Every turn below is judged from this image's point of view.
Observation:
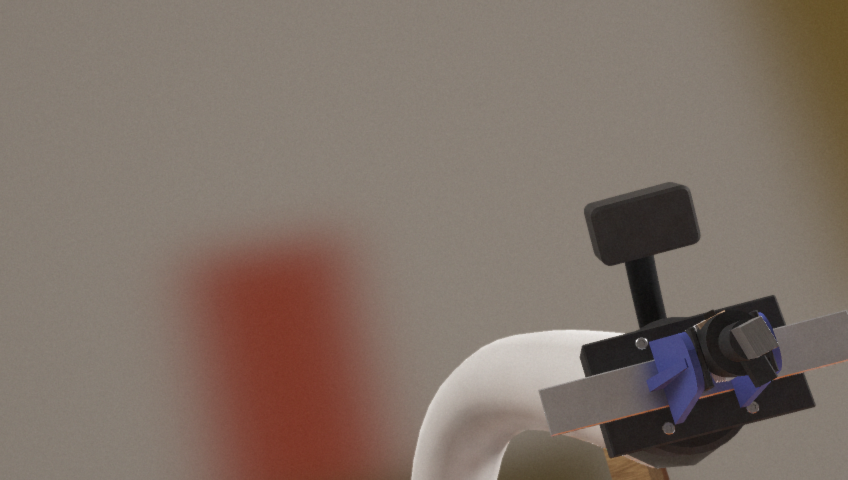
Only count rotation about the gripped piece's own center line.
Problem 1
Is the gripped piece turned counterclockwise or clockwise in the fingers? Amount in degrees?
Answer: Counterclockwise, 13°
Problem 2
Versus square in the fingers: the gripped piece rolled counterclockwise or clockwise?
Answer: Counterclockwise
